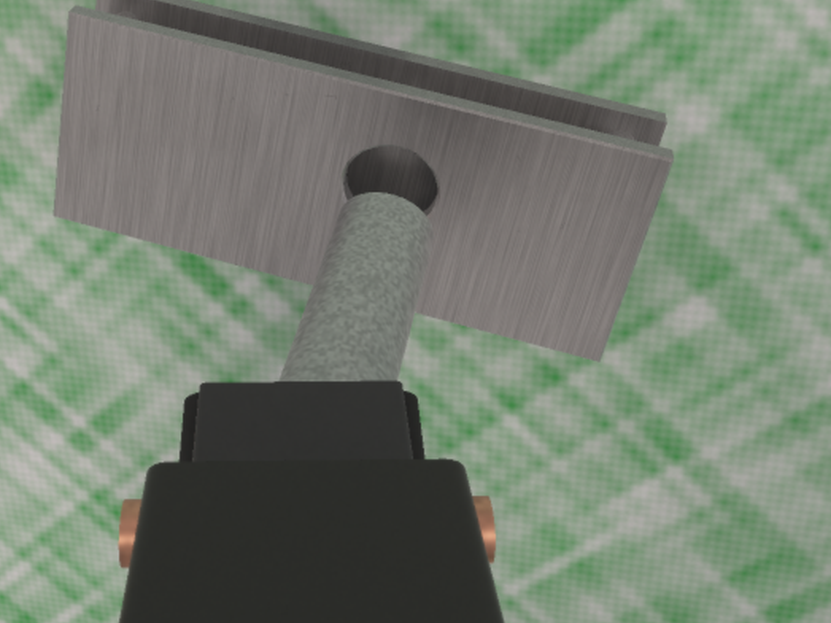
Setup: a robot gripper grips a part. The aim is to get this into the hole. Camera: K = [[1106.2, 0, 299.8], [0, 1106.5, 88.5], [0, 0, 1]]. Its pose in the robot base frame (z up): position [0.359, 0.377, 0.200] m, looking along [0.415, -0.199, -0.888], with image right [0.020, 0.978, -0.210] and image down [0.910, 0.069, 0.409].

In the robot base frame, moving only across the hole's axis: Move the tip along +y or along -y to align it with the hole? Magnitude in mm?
-y, 2.3 mm
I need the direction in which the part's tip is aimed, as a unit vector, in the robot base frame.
[-0.22, 0.07, -0.97]
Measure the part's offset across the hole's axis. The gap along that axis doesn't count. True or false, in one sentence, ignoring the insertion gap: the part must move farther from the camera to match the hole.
True, it must move farther from the camera.
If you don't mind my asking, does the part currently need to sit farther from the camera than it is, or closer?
farther
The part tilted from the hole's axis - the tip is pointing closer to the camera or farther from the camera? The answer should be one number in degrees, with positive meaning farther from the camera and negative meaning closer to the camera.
-14
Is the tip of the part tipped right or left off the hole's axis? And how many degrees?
right, 1°
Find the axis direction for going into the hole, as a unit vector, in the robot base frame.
[0.00, 0.00, -1.00]
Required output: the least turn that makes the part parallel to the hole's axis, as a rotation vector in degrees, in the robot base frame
[-4, -13, 0]
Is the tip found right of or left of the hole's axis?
right
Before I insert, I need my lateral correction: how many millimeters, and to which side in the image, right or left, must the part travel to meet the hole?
0.9 mm, left
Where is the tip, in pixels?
(385, 229)
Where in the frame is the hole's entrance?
(389, 189)
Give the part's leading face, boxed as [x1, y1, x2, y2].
[338, 192, 433, 264]
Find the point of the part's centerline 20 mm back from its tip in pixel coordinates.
(347, 350)
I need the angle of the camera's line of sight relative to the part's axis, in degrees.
46°
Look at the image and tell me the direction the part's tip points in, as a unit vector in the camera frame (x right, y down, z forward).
[0.27, -0.60, 0.76]
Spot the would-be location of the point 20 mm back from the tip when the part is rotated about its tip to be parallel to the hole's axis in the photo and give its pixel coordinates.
(360, 323)
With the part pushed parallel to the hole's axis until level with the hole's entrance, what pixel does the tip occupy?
(406, 152)
